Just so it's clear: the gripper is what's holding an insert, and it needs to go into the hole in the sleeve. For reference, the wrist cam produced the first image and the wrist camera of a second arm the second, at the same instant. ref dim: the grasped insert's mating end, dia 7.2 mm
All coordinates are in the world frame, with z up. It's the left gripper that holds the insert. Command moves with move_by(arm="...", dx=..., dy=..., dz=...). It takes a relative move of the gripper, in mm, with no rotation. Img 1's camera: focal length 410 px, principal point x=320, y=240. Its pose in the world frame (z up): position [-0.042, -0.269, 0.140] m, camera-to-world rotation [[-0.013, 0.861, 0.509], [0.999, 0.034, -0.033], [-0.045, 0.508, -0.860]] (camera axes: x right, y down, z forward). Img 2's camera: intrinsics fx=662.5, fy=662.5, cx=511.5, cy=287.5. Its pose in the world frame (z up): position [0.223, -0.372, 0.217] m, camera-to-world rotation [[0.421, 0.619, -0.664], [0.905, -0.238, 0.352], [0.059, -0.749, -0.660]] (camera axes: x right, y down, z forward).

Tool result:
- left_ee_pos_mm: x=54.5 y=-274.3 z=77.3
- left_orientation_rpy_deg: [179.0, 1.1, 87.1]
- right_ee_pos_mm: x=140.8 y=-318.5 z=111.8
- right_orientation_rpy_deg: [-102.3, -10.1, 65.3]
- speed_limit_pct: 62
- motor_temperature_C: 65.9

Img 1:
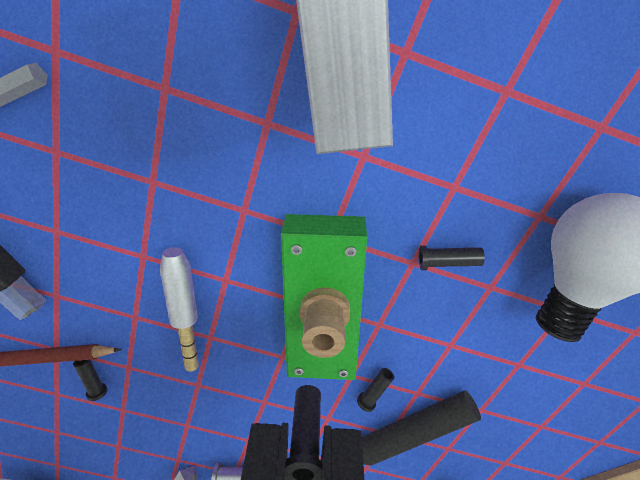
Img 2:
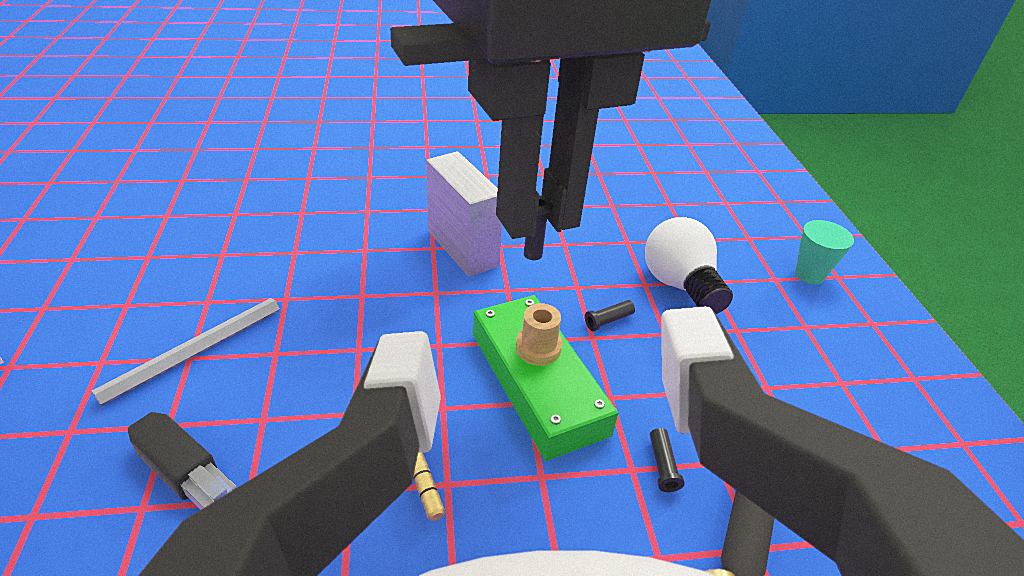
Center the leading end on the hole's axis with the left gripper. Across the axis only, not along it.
move_by(arm="left", dx=6.8, dy=3.3, dz=0.0)

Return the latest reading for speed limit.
62%
